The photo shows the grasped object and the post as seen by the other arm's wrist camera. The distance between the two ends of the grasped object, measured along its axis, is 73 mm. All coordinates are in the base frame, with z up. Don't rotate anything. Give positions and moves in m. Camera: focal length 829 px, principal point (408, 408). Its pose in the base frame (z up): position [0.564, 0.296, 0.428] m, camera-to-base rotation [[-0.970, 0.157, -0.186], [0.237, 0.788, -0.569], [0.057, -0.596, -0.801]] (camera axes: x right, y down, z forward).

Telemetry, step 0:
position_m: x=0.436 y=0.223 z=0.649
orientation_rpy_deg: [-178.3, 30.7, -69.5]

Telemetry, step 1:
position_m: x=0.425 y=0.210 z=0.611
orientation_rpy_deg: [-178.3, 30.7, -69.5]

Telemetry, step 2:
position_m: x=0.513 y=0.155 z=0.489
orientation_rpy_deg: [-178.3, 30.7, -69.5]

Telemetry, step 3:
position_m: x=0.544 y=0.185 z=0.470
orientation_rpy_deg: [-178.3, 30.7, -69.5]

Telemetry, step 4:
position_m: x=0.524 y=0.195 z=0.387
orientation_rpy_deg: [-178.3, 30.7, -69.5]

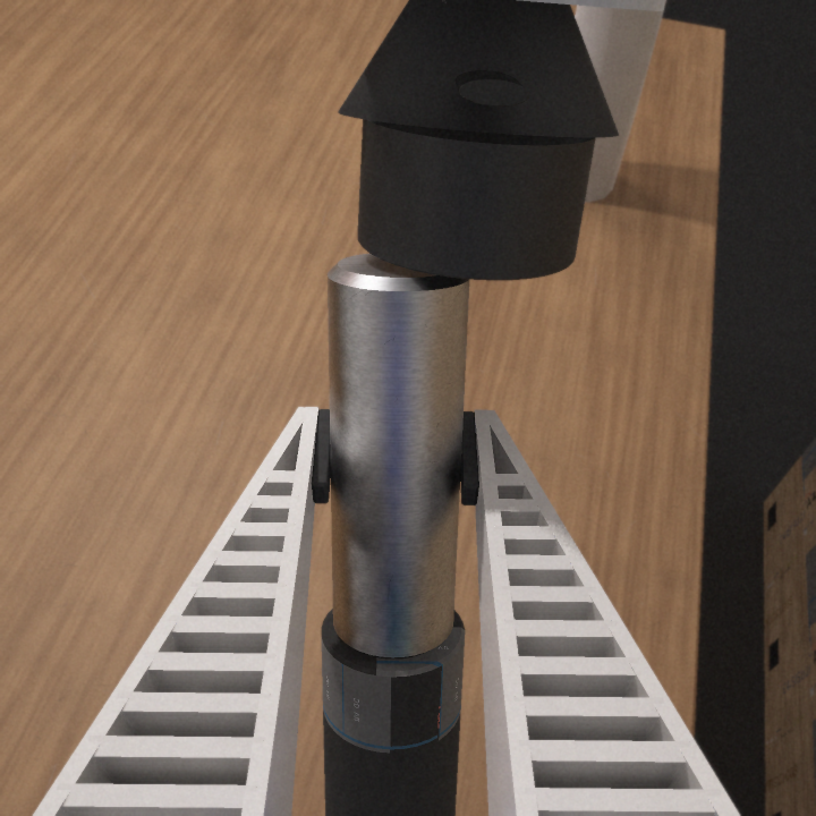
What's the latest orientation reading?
[-178.3, 30.7, -69.5]
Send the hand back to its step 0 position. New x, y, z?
x=0.436 y=0.223 z=0.649
